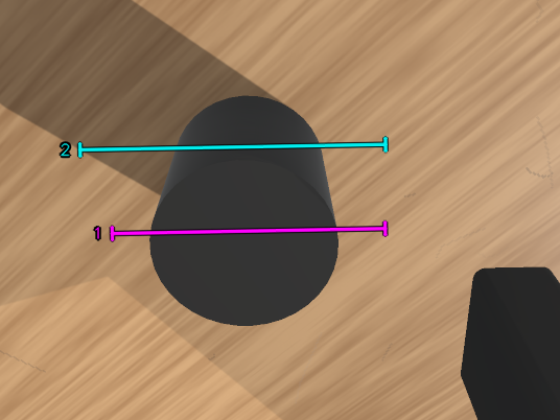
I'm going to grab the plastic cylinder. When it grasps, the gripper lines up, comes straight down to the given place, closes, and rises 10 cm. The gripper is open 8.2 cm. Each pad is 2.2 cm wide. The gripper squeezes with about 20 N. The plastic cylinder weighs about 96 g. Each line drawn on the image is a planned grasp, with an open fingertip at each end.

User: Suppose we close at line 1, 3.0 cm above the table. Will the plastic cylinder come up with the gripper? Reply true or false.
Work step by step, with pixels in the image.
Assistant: Open fingertips: (112, 233) and (385, 228)
Way in: clear.
The fingers overlap it by 2.5 cm from their tips.
Width at the pads: 4.9 cm
Once gripped, the pads press on it head-on.
Weight: about 96 g
Center of mass: (246, 203), 0.8 cm horizontally from the middle of where it's gripped
The pads can hold that.
Answer: true
